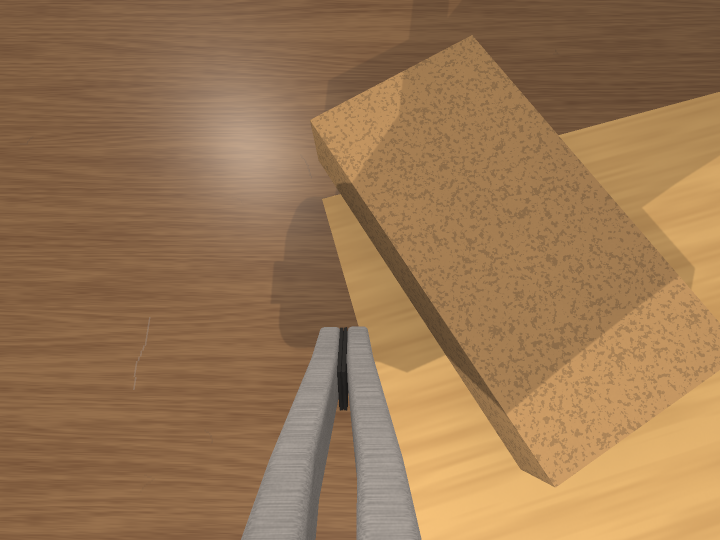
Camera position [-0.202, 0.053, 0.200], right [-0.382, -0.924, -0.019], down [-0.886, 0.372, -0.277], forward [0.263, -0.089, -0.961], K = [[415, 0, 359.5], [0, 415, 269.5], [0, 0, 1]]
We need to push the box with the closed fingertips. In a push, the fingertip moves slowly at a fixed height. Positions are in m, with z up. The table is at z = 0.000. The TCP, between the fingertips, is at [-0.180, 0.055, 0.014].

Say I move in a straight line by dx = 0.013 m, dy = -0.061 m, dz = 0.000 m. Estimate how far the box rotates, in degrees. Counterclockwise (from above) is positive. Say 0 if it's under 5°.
0
